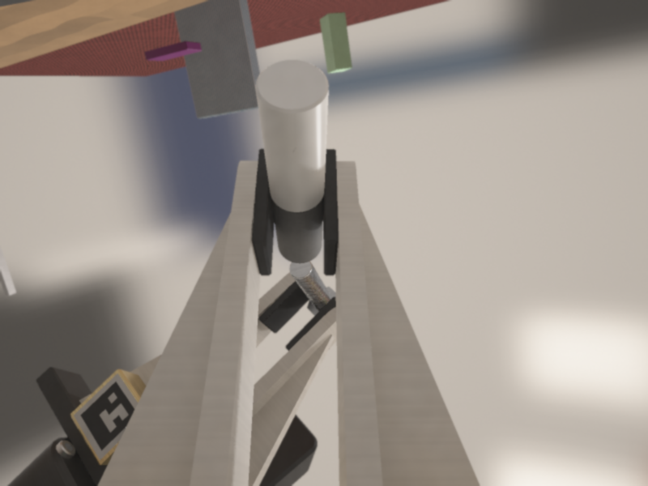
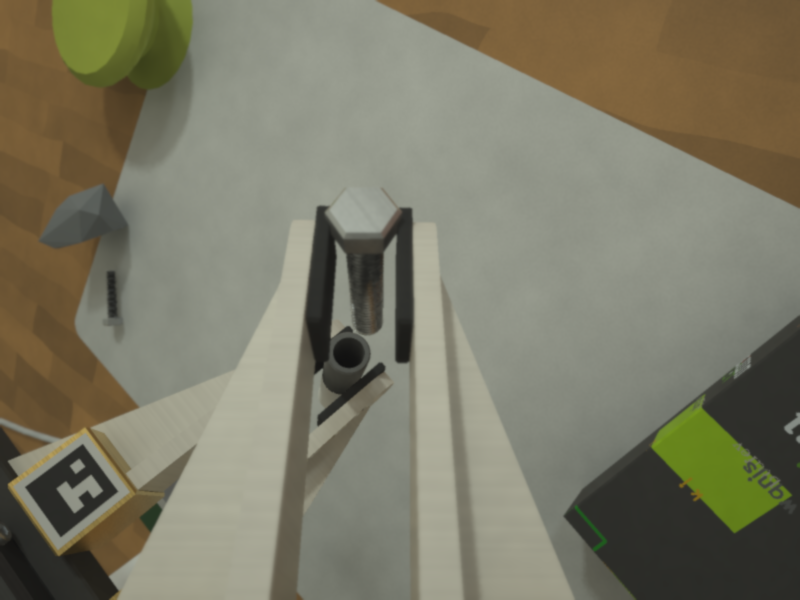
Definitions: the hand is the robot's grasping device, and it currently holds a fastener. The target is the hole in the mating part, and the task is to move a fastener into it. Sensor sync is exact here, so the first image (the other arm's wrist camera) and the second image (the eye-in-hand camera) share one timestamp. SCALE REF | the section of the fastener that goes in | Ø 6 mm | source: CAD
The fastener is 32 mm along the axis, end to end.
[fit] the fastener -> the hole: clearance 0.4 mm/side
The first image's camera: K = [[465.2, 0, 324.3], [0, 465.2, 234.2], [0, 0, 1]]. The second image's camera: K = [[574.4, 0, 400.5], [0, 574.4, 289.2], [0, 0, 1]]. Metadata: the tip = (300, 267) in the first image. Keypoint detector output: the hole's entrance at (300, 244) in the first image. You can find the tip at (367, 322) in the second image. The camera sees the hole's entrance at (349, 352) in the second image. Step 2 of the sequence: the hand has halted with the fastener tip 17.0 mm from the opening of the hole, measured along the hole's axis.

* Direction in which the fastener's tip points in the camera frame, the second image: [-0.03, 0.54, 0.84]
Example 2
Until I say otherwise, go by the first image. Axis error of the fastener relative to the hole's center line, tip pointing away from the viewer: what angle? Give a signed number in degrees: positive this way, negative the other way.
-0.6
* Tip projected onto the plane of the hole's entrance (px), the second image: (358, 347)
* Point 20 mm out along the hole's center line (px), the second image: (358, 323)
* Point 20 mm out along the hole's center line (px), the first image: (301, 280)
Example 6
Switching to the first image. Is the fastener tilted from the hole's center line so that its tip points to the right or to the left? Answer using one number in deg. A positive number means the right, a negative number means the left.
-13.4
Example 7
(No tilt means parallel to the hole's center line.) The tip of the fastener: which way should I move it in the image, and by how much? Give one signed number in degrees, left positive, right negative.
-13.4°
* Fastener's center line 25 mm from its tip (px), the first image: (321, 299)
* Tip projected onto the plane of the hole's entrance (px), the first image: (298, 234)
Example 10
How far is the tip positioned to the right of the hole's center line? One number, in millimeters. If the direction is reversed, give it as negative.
-0.2
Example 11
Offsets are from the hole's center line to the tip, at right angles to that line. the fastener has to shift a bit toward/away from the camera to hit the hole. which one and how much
toward, 2.3 mm
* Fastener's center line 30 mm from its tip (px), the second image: (363, 219)
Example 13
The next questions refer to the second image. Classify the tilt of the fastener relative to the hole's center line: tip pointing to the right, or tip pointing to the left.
Right
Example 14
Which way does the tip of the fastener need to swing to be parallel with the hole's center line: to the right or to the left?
Left
